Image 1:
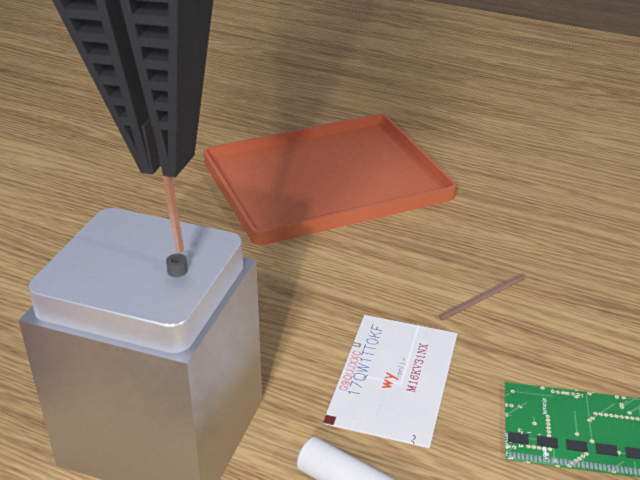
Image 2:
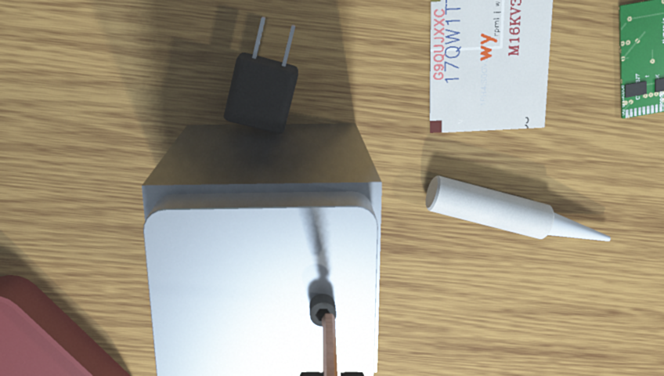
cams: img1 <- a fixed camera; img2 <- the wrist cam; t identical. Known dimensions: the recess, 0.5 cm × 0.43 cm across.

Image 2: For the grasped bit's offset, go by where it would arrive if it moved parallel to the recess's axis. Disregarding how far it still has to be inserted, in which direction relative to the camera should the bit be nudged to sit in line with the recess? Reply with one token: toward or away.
away
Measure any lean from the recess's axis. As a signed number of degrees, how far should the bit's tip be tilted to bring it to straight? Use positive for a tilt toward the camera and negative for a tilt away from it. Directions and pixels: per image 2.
-2°
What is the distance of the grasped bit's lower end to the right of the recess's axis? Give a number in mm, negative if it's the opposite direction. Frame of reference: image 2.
1.6
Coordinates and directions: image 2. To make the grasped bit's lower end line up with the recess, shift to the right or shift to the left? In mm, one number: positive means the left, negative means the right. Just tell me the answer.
1.6
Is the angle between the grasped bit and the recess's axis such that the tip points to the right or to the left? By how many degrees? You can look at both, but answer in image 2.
right, 2 deg
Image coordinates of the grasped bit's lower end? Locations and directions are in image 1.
x=179, y=250
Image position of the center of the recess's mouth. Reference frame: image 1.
x=176, y=259
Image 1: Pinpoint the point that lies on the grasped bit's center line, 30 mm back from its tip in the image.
x=169, y=189
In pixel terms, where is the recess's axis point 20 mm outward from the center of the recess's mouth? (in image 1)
x=171, y=219
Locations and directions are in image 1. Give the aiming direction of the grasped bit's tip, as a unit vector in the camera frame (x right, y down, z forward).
[0.04, 0.80, 0.60]
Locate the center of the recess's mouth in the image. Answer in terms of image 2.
x=323, y=315
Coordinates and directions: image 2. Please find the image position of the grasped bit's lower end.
x=328, y=318
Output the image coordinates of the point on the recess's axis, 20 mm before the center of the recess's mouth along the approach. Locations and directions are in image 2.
x=326, y=350
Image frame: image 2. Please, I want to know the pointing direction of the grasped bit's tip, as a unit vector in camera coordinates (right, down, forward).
[-0.02, -0.33, 0.94]
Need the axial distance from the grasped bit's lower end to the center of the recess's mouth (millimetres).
4.2 mm
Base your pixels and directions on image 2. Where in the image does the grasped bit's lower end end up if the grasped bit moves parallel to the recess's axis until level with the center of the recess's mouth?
x=328, y=311
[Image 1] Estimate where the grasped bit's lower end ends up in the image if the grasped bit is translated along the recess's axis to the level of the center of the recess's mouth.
x=180, y=258
